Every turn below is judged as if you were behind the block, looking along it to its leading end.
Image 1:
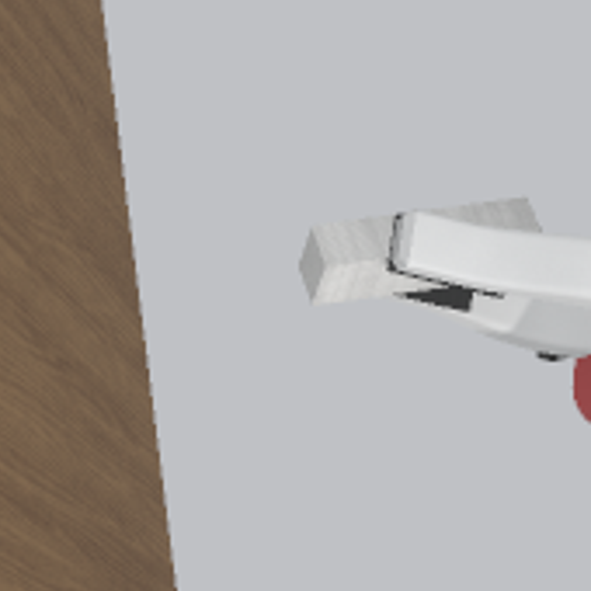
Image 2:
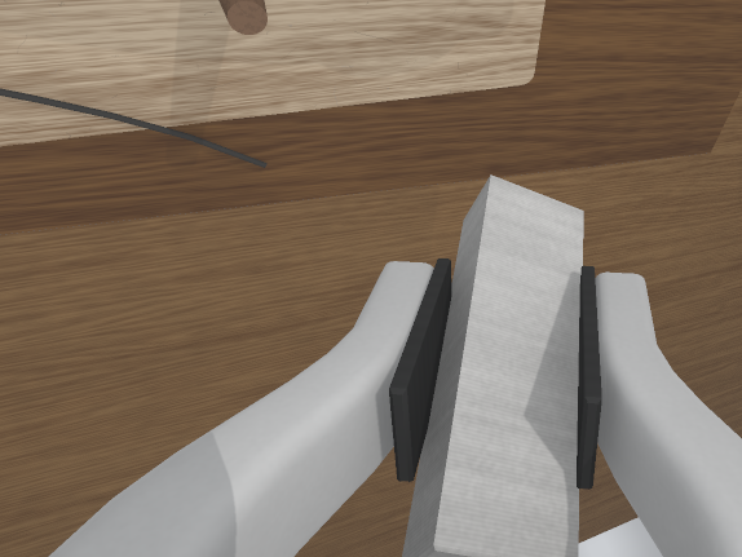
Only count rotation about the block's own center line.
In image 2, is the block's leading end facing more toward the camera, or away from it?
away
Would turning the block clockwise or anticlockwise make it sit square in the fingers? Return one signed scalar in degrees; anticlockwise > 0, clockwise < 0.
24.9
